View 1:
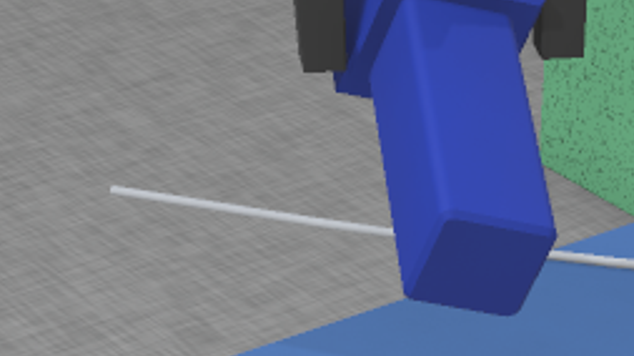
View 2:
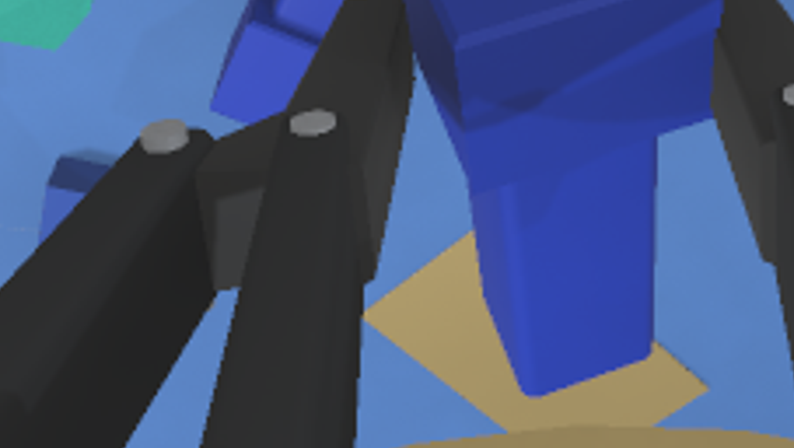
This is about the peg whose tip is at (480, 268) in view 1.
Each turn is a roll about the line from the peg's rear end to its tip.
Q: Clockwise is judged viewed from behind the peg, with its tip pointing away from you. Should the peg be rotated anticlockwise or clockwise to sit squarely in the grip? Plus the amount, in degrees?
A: clockwise, 19°
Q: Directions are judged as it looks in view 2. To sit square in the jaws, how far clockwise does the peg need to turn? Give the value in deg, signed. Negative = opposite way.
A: 19
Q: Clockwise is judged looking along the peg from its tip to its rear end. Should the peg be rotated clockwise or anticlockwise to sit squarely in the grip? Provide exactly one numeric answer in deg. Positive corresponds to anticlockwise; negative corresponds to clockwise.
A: 19
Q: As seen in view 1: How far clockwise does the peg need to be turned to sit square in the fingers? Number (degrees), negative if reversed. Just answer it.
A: -19
